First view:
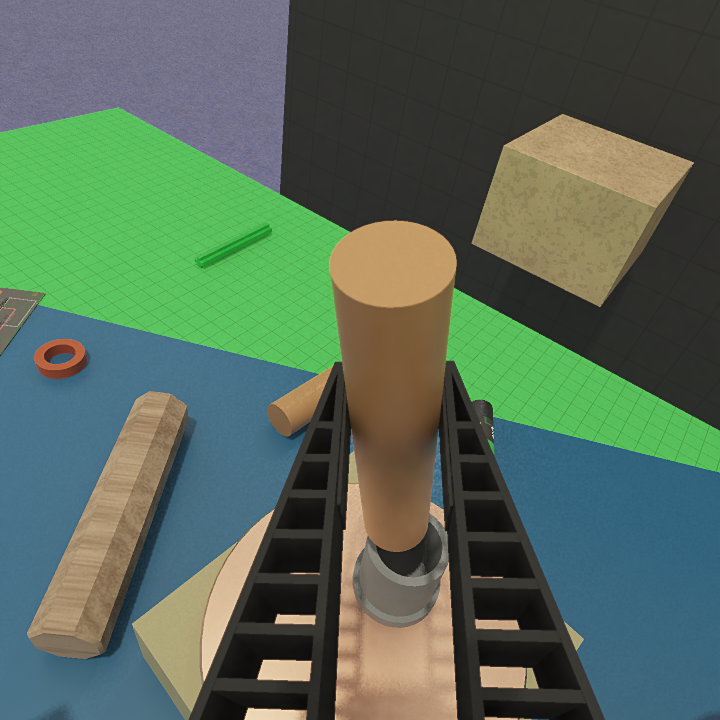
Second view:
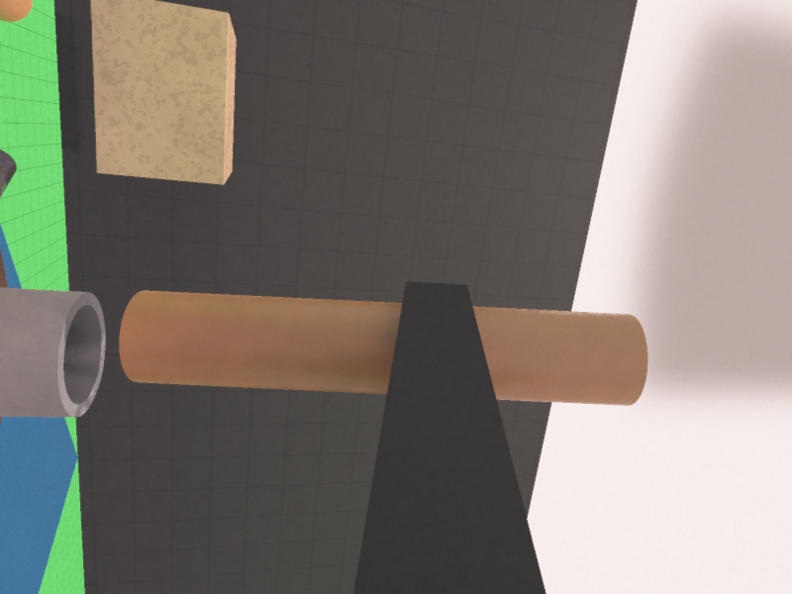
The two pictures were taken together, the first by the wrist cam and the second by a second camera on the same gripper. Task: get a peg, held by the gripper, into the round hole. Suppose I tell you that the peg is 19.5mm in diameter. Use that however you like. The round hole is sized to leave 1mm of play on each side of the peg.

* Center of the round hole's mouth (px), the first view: (409, 543)
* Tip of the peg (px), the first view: (396, 519)
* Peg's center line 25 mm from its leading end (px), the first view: (395, 483)
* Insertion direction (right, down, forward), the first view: [-0.10, 0.69, 0.72]
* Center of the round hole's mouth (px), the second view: (84, 354)
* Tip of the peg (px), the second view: (142, 336)
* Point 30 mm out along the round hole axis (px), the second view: (227, 359)
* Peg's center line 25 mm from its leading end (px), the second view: (259, 341)
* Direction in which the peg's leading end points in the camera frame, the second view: [-1.00, -0.05, 0.00]
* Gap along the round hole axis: 12.5 mm
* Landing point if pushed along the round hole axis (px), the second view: (78, 333)
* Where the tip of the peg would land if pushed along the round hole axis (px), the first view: (390, 538)

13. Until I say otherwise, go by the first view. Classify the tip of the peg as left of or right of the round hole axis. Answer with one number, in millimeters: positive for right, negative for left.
-6.1

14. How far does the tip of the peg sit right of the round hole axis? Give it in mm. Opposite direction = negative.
-6.1

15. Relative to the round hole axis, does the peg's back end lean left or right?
Left

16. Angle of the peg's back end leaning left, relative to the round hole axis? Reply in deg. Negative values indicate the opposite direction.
6.2

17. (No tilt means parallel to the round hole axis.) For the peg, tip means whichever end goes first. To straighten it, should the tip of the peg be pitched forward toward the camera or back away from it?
The tip should be pitched forward toward the camera.
